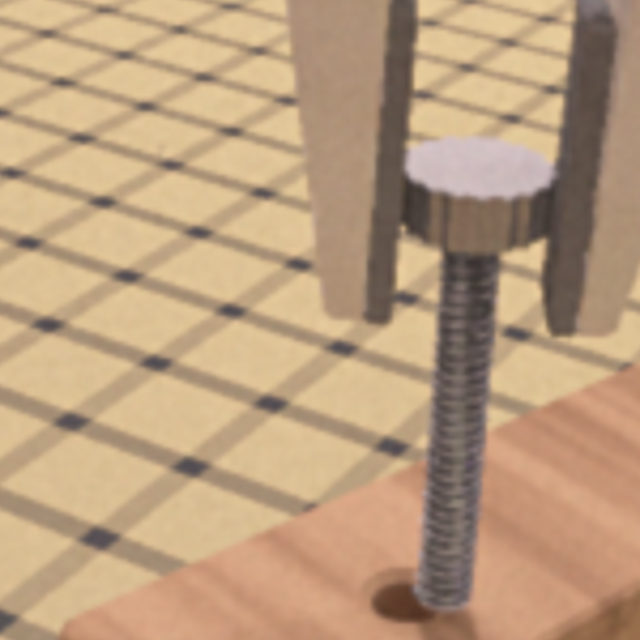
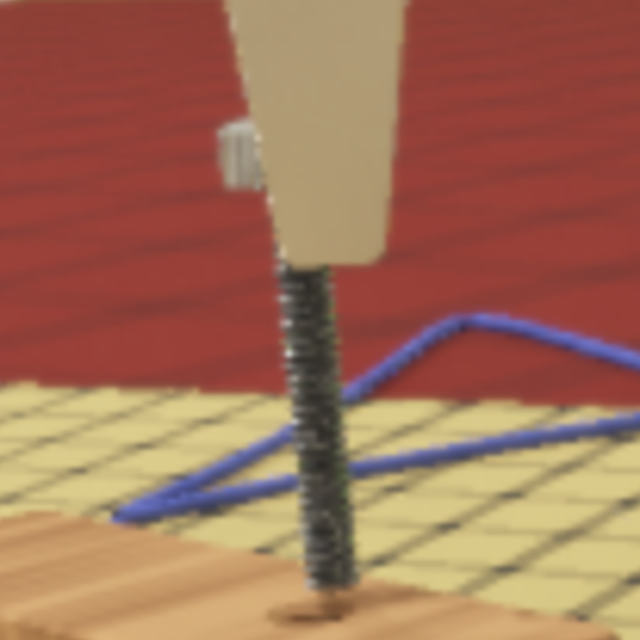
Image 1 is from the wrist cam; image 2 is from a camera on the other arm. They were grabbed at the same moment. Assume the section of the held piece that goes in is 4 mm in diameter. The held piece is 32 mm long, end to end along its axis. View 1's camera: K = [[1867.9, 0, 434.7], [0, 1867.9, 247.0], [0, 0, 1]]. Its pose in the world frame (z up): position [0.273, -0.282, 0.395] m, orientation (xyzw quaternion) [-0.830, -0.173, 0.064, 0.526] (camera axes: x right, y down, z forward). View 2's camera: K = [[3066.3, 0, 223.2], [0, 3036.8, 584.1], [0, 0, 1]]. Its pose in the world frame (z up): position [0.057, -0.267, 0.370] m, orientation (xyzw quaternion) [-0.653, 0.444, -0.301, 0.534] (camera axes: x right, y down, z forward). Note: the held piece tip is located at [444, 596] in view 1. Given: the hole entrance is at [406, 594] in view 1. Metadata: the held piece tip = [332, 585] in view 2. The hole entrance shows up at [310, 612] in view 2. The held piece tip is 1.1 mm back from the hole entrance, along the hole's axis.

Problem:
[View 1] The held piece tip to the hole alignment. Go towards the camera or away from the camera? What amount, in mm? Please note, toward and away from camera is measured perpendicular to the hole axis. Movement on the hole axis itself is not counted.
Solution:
away, 1.4 mm
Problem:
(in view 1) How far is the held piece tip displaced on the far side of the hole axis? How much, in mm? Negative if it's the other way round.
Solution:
-1.4
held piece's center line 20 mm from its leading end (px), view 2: [307, 300]
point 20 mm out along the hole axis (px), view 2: [287, 324]
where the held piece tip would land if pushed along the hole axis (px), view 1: [442, 610]
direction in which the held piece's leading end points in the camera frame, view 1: [-0.06, 0.90, 0.43]
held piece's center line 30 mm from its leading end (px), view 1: [475, 195]
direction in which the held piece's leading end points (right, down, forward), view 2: [0.10, 0.96, 0.26]
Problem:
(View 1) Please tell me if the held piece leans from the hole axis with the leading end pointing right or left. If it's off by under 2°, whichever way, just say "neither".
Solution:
neither
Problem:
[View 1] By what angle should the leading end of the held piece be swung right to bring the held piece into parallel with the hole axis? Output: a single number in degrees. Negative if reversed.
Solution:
-1
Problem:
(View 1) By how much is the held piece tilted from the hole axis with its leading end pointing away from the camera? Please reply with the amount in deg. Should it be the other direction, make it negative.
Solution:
-1
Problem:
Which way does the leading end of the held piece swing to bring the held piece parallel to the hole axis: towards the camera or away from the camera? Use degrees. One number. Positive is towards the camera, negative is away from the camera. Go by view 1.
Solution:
-1
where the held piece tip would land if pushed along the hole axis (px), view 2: [334, 601]
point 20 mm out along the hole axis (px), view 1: [427, 342]
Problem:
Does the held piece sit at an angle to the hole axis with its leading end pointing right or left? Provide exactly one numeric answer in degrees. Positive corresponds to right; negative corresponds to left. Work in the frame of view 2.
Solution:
1
